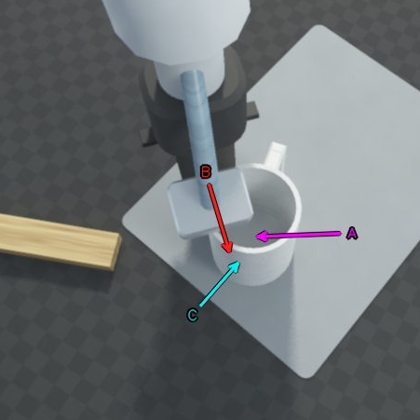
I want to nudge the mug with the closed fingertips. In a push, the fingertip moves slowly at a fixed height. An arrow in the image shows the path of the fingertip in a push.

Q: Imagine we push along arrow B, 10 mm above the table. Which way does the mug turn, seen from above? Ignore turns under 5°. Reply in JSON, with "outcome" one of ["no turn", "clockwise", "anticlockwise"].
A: {"outcome": "anticlockwise"}
